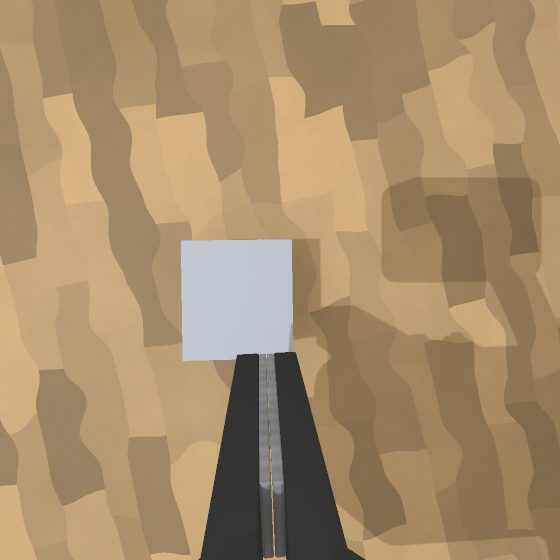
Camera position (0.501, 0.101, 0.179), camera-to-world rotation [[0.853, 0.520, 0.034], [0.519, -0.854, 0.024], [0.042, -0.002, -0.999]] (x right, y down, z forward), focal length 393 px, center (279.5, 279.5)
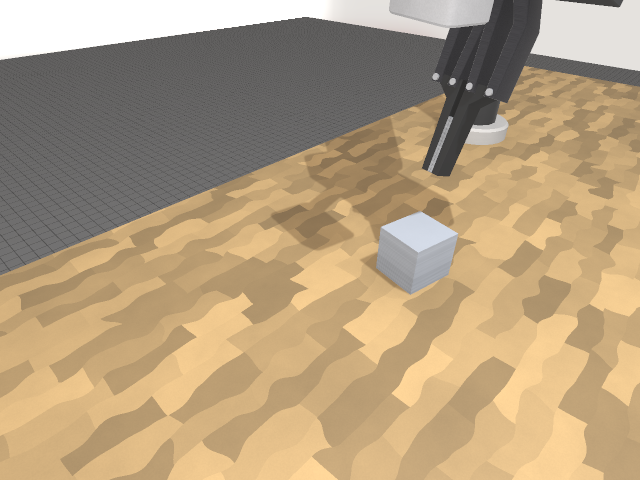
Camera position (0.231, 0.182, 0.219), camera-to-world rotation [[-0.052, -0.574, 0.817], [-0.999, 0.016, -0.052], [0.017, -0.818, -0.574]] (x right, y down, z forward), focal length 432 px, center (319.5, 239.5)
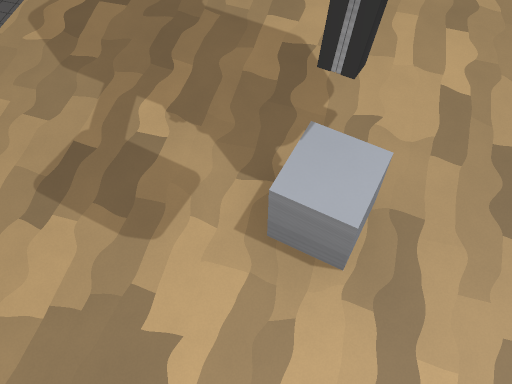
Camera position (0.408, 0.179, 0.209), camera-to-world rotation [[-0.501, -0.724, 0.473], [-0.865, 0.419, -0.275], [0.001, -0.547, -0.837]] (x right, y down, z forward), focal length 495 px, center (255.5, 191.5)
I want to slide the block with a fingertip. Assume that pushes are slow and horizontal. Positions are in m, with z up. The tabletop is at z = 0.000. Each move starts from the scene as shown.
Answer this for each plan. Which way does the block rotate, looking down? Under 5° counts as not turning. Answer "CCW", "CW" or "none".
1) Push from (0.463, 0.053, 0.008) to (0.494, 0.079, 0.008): CCW
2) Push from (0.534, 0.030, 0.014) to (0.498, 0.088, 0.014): none
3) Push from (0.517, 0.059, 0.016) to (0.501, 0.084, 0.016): none
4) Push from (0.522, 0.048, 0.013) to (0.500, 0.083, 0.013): none
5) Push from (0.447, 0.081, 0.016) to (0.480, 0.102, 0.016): CW
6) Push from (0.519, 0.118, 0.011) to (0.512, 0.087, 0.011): CW
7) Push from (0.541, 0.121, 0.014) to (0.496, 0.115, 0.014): CCW
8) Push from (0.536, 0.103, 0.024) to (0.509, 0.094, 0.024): none
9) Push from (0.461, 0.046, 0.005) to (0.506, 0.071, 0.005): CCW
